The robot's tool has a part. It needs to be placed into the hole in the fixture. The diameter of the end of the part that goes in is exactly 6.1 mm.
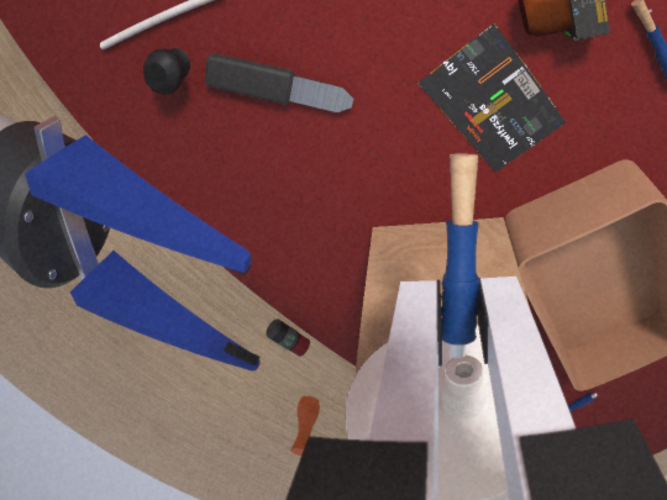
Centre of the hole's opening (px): [464, 369]
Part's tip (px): [457, 353]
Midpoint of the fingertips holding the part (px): [459, 300]
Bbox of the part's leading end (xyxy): [448, 349, 466, 358]
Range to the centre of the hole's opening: 16.1 cm
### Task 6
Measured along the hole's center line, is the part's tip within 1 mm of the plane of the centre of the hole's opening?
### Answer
No
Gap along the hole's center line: 14.4 mm
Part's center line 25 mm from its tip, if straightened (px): [455, 307]
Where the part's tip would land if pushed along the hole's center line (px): [458, 375]
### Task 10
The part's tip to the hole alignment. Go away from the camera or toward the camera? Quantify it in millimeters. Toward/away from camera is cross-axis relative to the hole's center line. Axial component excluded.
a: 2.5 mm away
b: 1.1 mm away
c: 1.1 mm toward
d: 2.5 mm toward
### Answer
a
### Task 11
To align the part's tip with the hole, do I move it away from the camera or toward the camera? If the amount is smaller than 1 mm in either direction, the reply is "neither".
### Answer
Away
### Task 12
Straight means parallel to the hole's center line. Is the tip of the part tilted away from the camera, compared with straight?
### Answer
No
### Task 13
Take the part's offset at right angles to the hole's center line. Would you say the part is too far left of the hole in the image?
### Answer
Yes
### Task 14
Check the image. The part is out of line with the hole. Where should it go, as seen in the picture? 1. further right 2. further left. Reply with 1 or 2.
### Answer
1
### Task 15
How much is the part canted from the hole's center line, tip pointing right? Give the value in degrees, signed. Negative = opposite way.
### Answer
-4
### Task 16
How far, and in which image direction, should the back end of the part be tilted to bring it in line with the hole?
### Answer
4° to the left
